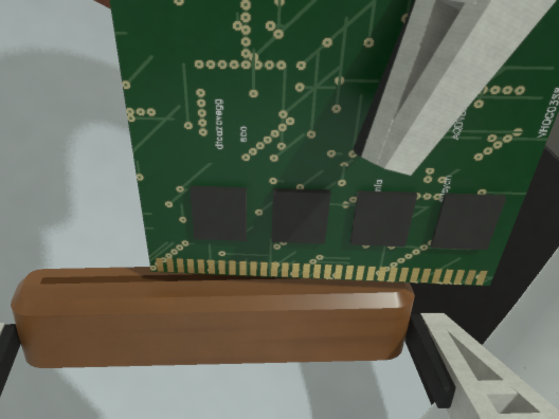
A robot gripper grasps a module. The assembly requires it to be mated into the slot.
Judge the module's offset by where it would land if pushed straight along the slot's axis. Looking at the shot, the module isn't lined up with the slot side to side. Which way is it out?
Right
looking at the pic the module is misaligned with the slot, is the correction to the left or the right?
to the left
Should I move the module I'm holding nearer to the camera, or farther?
I should move it farther.
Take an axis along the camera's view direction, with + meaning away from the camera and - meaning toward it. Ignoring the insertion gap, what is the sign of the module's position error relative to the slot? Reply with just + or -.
-
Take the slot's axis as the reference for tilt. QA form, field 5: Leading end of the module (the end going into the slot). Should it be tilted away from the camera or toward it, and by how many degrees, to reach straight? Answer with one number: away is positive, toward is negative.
-8.2°
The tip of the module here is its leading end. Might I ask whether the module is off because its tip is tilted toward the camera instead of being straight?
No
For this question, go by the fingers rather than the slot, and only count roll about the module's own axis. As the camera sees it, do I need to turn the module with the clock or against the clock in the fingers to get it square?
against
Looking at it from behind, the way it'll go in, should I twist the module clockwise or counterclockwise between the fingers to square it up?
counterclockwise
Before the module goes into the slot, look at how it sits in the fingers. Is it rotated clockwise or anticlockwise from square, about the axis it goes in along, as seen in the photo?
It's rotated clockwise from square.
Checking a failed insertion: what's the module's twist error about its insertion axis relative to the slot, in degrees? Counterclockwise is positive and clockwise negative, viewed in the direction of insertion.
-6.6°
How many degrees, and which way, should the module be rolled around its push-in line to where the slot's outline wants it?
6.6° counterclockwise.
